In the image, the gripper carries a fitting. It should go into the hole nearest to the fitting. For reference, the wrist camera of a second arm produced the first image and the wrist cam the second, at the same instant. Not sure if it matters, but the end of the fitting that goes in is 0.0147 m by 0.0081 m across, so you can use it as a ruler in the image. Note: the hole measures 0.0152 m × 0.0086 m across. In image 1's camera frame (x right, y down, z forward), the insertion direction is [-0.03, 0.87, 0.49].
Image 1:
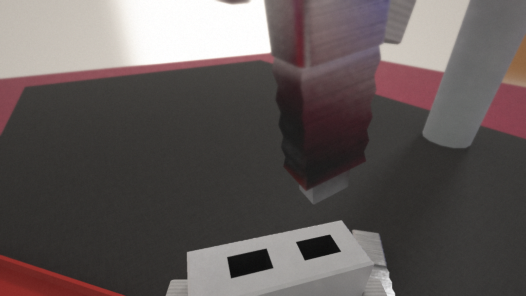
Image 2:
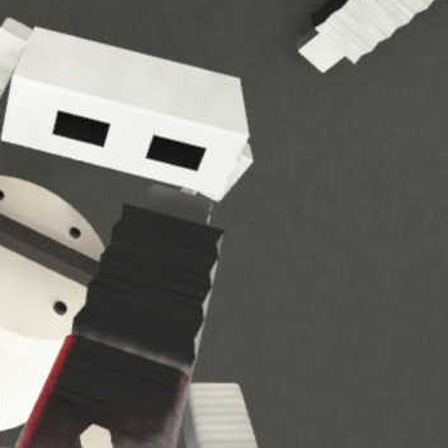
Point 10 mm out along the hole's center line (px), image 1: (322, 228)

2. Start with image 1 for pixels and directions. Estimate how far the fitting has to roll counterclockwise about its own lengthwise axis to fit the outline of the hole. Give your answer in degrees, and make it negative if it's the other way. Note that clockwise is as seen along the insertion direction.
-10.1

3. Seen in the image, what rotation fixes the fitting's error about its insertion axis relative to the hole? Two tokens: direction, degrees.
clockwise 10.1
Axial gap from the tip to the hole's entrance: 25.3 mm
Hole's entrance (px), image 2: (175, 153)

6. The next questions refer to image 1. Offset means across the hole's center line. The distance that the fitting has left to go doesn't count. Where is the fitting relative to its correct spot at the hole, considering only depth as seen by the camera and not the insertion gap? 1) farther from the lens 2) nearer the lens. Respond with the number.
1

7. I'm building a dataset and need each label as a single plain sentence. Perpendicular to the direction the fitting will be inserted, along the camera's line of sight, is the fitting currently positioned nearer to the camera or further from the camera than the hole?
It is positioned further from the camera.
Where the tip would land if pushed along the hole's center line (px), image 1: (313, 238)

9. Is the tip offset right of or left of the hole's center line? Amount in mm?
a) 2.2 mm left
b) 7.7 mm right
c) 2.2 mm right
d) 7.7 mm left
a

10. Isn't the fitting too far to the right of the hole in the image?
No
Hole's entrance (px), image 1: (318, 246)
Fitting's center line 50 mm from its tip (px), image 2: (120, 388)
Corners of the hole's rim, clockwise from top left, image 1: (295, 241), (330, 234), (341, 251), (304, 260)
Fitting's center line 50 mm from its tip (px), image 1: (325, 39)

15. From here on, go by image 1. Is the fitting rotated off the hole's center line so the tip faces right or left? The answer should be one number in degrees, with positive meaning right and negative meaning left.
6.7

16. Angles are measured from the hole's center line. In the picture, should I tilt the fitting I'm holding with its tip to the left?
Yes
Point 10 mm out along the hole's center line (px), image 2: (175, 175)

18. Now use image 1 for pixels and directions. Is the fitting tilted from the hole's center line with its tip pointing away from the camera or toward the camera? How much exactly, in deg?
Away, 10.2°

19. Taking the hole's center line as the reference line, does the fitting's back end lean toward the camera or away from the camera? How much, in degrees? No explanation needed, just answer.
Toward, 10.2°
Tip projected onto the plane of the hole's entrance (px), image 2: (180, 142)
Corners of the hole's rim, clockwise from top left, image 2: (153, 134), (207, 148), (197, 171), (145, 158)
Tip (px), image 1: (323, 188)
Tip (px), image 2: (180, 203)

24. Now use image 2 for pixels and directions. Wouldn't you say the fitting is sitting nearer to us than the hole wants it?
Yes
